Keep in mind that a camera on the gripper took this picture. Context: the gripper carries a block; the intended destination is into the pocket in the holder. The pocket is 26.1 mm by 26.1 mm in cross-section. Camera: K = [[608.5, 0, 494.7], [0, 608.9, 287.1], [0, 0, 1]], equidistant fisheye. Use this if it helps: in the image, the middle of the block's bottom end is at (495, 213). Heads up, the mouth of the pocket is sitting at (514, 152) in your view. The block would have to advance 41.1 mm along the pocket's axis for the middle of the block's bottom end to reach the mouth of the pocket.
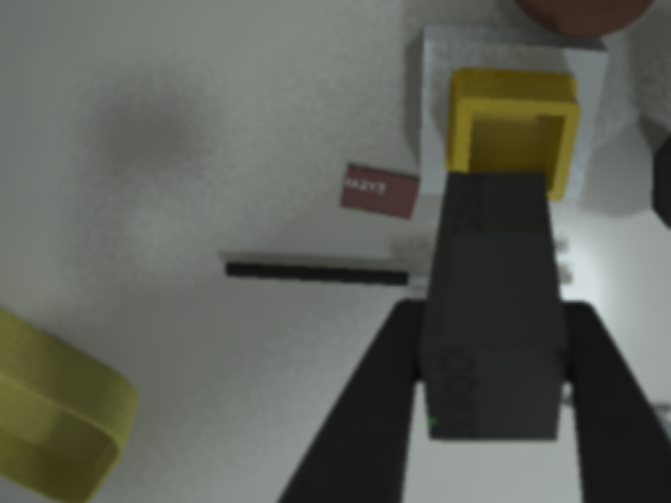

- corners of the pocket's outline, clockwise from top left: (472, 111), (566, 115), (552, 191), (466, 188)
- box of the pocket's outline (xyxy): [466, 111, 566, 191]
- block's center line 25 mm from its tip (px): (494, 279)
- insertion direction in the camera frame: [-0.08, -0.70, 0.71]
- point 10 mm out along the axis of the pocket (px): (518, 172)
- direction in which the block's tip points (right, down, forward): [0.01, -0.60, 0.80]
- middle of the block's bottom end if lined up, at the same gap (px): (532, 246)
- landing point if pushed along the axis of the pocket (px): (483, 123)

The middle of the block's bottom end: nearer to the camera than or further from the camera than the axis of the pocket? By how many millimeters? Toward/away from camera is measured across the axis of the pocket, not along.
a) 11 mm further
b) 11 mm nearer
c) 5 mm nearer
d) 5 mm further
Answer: b

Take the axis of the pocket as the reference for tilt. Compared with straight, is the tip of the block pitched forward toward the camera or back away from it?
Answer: The tip is pitched back away from the camera.

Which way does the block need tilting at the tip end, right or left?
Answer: Left

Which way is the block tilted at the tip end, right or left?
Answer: Right

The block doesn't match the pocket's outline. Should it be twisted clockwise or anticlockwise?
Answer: clockwise

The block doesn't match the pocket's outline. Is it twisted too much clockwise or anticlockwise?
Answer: anticlockwise
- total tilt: 9 deg
